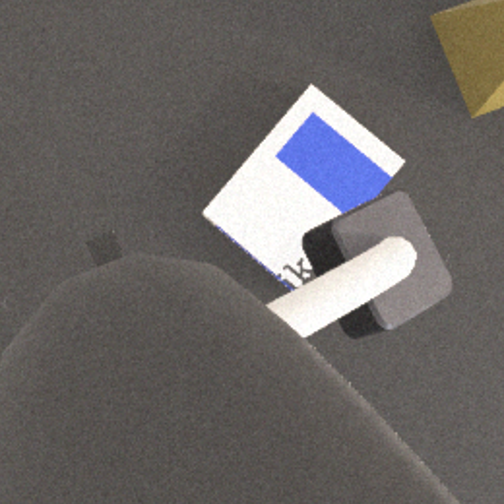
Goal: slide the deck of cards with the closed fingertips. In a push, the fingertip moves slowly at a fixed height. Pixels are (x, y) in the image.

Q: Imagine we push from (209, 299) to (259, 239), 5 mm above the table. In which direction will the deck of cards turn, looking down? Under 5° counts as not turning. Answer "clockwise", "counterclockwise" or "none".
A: none
